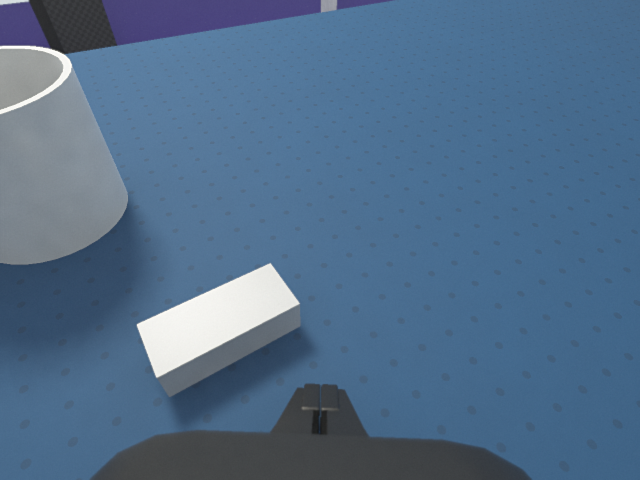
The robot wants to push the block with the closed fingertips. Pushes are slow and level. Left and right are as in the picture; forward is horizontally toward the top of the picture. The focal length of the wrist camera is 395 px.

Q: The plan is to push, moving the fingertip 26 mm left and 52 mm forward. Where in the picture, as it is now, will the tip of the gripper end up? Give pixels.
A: (264, 292)

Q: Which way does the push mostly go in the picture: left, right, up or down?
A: up

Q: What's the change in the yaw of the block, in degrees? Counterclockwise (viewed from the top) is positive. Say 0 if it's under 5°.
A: 40

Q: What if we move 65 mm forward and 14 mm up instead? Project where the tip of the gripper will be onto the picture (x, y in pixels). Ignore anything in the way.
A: (320, 250)

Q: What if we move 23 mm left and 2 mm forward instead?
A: (261, 396)

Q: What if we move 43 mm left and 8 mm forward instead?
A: (211, 382)

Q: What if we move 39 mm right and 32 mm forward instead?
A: (408, 329)
